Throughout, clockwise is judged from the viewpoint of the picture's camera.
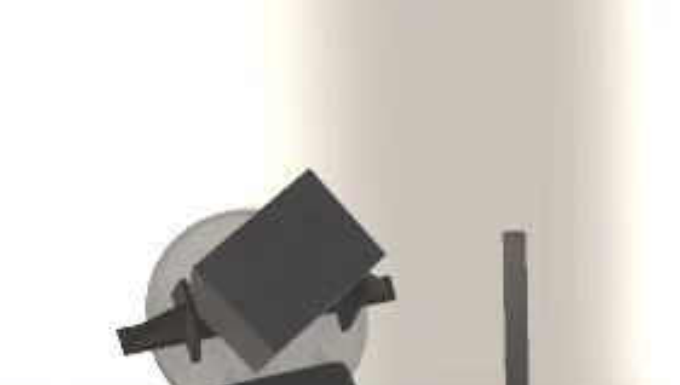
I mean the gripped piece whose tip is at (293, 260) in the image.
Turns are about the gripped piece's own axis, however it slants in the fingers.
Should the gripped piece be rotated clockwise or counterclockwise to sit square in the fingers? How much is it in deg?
Clockwise, 29 deg
